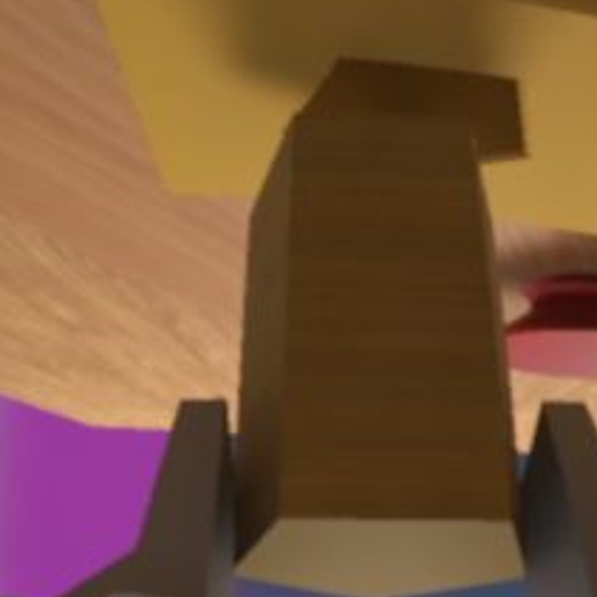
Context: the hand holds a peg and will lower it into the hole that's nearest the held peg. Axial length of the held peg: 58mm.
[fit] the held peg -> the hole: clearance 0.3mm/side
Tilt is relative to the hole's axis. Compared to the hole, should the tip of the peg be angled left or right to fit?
Right.
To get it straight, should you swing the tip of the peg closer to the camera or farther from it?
closer
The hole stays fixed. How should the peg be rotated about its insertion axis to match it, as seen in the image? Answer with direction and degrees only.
clockwise 2 degrees
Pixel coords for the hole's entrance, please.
(414, 123)
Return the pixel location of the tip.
(374, 190)
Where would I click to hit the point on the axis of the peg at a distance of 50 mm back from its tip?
(383, 503)
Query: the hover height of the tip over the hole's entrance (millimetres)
12.3 mm
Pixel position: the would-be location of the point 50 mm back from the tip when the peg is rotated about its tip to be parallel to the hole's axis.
(353, 523)
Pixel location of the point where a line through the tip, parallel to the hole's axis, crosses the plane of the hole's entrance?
(378, 120)
